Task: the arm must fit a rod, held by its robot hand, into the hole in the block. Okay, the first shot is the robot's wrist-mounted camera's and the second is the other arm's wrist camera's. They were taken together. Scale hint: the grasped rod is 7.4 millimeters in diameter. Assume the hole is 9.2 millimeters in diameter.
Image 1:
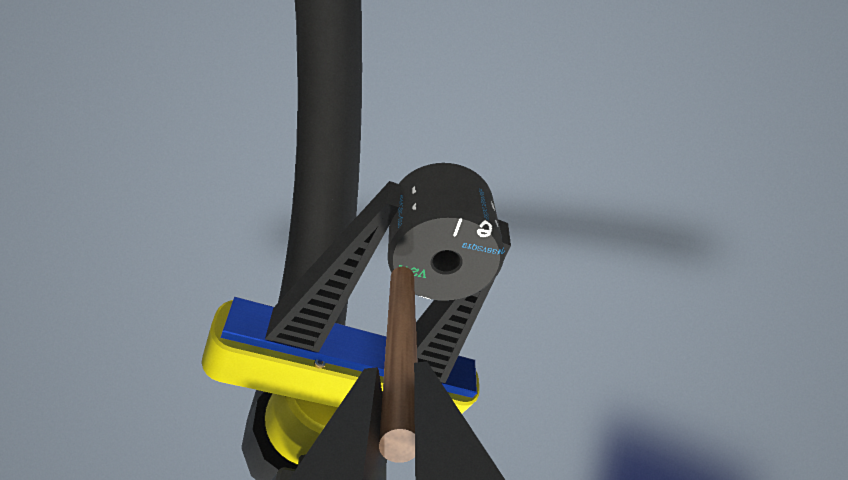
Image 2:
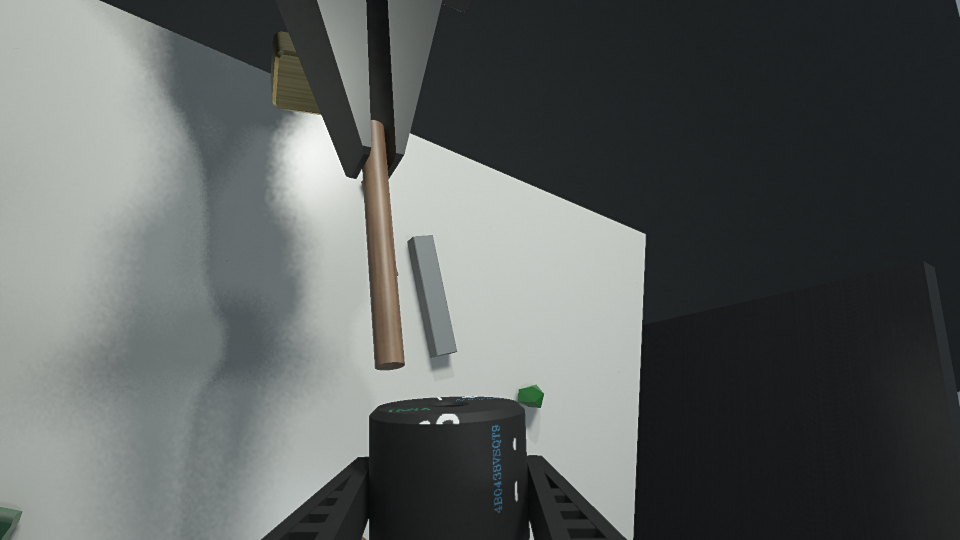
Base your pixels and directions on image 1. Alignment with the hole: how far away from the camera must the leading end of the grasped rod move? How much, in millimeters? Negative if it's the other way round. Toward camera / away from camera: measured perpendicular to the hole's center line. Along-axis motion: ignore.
+2.8
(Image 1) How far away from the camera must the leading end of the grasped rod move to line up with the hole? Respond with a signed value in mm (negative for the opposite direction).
+2.8
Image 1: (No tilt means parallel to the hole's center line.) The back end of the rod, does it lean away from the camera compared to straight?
No
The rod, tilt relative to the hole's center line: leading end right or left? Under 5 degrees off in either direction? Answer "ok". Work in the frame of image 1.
ok
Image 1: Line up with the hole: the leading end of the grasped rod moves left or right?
right
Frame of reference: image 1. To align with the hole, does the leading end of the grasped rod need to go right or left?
right
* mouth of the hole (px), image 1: [446, 262]
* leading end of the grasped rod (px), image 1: [402, 277]
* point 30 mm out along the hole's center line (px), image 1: [452, 330]
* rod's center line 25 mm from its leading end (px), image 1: [401, 315]
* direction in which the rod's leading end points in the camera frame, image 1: [-0.04, -0.33, 0.94]
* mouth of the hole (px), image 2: [448, 404]
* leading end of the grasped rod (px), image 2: [390, 366]
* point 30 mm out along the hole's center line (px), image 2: [446, 285]
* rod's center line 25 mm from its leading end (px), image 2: [383, 274]
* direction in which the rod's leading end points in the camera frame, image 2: [0.15, 0.90, -0.41]
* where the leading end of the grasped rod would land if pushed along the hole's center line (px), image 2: [390, 408]
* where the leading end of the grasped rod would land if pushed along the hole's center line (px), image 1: [402, 257]
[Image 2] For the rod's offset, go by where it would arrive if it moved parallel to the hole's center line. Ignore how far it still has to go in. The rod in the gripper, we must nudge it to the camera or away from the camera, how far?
Away from the camera, 2.3 mm.
